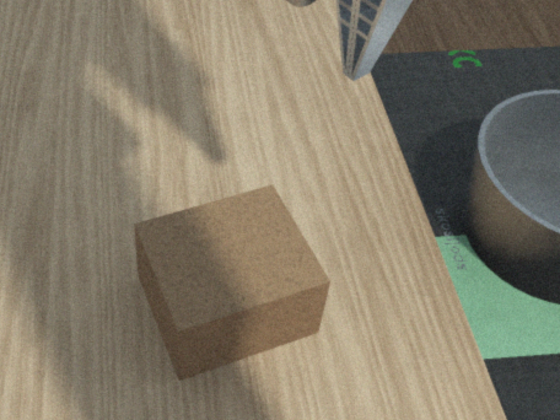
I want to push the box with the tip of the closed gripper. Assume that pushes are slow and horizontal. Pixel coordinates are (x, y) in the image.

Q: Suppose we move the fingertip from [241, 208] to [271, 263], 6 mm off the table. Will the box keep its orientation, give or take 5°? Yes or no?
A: No

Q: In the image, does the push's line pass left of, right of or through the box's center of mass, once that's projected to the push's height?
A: Right of it

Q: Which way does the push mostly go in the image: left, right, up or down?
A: down
